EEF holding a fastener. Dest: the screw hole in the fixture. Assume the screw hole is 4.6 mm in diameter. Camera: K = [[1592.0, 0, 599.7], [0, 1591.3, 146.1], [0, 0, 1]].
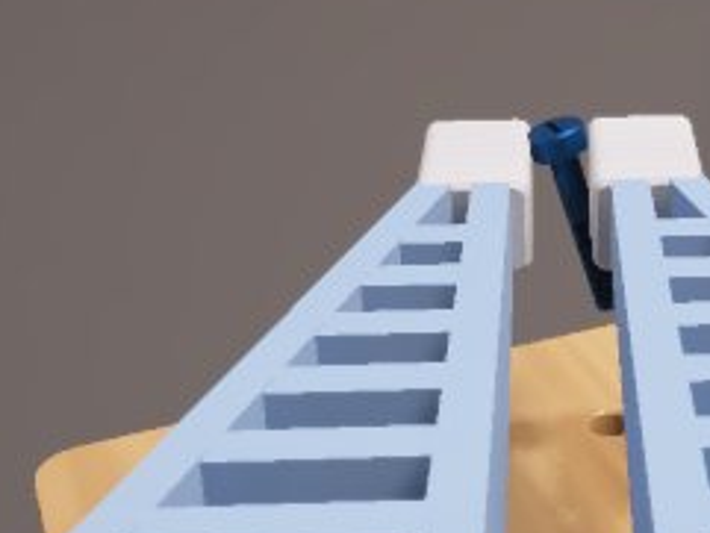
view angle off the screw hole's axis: 58.2 degrees
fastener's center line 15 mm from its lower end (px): [566, 169]
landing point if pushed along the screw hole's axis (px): [612, 423]

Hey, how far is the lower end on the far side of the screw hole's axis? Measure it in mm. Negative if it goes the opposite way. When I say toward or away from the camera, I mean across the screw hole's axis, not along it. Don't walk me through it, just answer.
-0.2
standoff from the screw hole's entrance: 13.6 mm

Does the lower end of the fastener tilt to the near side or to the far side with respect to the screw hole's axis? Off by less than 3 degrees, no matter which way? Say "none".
none

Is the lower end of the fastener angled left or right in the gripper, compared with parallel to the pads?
right
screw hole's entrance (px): [611, 422]
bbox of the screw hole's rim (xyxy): [589, 410, 633, 434]
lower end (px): [610, 304]
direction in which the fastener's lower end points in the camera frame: [0.28, 0.90, 0.34]
